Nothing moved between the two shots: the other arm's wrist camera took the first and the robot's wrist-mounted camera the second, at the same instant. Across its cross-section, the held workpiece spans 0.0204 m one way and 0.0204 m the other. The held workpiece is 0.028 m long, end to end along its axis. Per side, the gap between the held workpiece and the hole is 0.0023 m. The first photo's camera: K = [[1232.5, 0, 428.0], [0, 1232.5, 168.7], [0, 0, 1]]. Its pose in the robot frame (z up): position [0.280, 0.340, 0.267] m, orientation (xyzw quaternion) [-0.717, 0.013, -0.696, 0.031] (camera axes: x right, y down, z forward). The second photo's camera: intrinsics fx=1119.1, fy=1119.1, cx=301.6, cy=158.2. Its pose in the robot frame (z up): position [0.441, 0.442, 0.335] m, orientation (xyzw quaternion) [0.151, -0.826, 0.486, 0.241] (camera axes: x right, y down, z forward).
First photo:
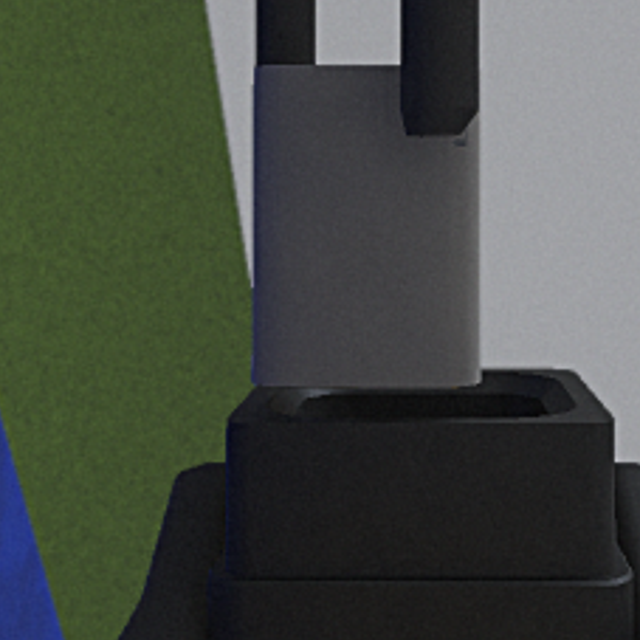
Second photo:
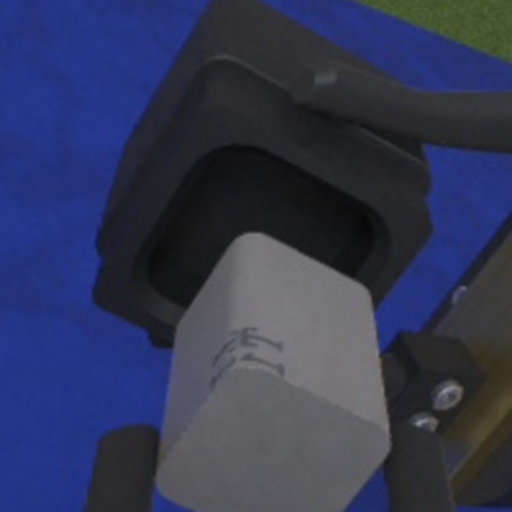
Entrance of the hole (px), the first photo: (421,392)
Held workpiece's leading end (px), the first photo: (369,370)
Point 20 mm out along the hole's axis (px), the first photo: (421,189)
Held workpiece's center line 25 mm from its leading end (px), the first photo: (370,107)
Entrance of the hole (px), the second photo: (260,262)
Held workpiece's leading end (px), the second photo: (273,317)
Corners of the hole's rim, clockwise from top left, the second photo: (223,143), (392,233), (292,369), (130,291)
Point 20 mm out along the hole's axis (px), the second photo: (257,353)
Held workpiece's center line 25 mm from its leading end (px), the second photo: (272,445)
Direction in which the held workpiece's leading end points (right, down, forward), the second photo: [-0.02, -0.43, 0.90]
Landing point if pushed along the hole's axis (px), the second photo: (273,306)
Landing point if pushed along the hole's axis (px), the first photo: (369,400)
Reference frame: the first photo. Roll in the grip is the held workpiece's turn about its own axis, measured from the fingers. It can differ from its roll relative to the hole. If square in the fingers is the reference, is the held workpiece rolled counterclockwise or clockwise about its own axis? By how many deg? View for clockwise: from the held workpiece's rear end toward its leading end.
Clockwise, 30 degrees
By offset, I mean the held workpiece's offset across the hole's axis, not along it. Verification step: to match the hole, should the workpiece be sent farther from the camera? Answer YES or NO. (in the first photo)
YES
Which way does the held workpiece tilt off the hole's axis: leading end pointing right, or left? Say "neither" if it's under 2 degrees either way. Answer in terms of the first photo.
neither
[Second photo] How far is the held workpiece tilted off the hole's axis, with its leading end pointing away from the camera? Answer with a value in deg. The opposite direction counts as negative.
0
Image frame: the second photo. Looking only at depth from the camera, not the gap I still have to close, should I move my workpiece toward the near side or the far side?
Toward the near side.
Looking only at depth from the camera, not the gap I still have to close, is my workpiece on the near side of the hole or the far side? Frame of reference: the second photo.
It's on the far side.
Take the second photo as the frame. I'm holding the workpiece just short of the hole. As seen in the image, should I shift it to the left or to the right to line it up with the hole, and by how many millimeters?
To the left, 2 mm
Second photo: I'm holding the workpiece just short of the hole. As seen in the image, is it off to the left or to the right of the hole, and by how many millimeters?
To the right, 2 mm
